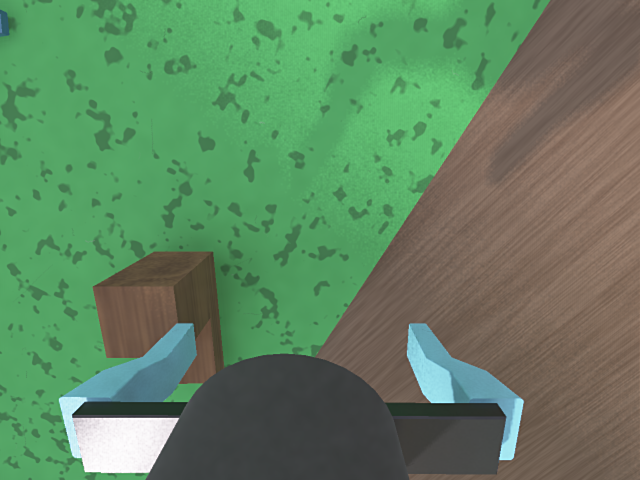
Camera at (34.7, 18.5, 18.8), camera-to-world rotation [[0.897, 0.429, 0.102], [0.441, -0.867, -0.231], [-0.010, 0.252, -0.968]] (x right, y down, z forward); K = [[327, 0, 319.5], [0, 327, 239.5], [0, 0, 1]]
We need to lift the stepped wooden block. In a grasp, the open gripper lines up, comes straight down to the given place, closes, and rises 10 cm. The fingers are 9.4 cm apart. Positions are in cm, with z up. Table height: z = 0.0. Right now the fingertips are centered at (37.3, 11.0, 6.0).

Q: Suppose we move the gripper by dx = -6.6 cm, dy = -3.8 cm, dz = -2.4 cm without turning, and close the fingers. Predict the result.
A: It's held firmly, and lifts cleanly.

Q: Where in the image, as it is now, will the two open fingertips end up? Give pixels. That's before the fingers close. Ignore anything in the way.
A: (68, 321) and (248, 321)
